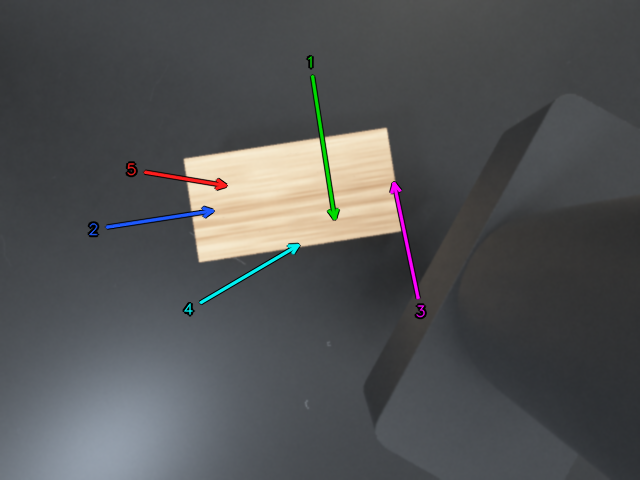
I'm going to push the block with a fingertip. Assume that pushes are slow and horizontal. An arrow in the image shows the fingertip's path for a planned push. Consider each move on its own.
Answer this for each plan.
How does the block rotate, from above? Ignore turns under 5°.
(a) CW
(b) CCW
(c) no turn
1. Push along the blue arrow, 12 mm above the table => c
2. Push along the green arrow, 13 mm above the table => a
